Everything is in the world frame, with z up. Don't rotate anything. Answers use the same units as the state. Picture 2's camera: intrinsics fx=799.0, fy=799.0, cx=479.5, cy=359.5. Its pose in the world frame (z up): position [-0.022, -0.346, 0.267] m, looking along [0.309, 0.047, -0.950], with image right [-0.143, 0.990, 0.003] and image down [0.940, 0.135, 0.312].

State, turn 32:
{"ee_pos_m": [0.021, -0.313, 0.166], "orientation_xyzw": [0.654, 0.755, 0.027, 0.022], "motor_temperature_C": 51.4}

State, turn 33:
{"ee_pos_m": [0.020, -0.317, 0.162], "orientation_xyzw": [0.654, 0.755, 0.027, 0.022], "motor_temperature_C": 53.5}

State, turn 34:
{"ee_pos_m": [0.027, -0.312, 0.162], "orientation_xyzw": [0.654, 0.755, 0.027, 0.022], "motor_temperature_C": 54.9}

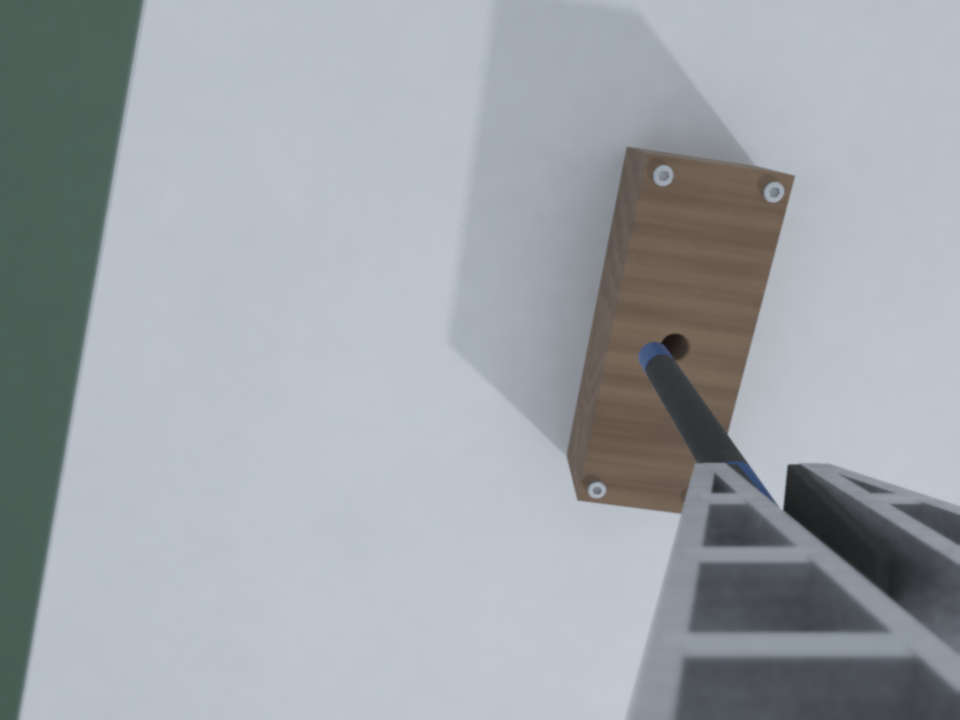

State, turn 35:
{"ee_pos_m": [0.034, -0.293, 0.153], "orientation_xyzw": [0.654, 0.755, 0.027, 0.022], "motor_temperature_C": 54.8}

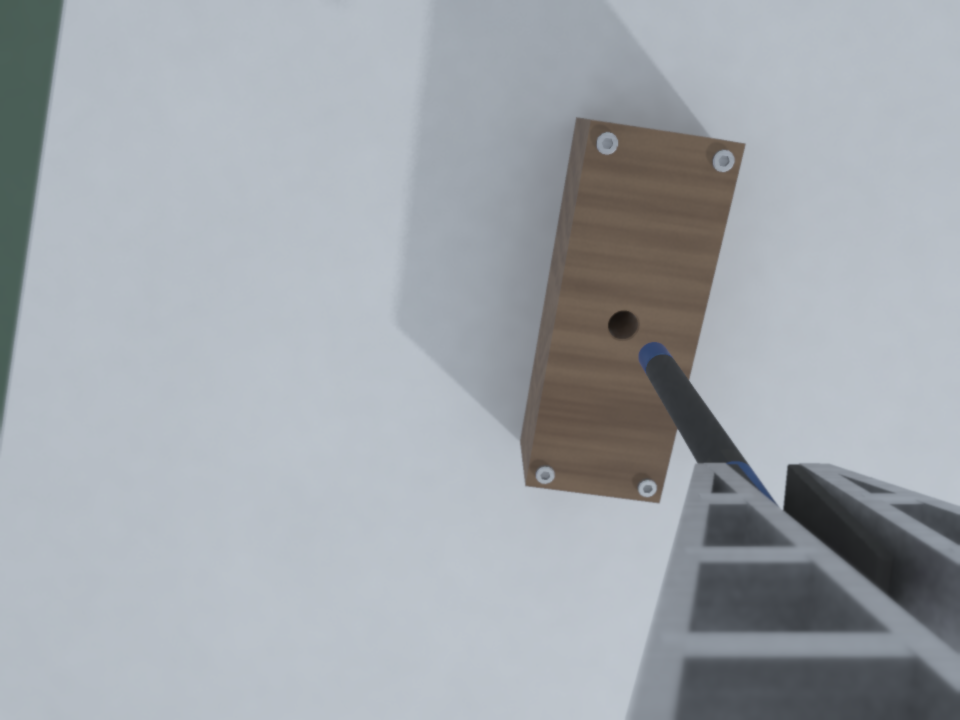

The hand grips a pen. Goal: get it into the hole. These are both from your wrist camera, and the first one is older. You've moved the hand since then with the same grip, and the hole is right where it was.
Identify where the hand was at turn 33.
[0.020, -0.317, 0.162]

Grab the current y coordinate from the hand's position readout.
-0.293 m

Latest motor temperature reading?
54.8 C

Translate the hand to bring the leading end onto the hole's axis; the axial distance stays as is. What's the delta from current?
[0.002, -0.001, 0.000]
